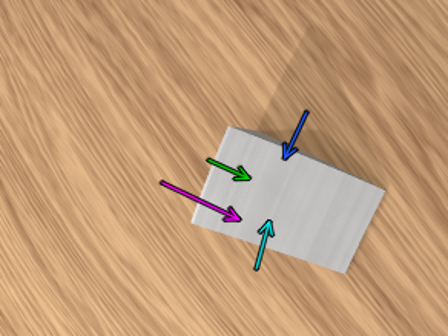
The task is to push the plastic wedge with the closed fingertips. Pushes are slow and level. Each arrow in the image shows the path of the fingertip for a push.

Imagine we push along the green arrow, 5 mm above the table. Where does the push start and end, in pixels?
From (208, 160) to (248, 178)

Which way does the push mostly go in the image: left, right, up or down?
right

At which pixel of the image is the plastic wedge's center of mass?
(274, 194)

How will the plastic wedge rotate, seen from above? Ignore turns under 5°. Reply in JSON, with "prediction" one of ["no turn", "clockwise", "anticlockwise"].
{"prediction": "no turn"}
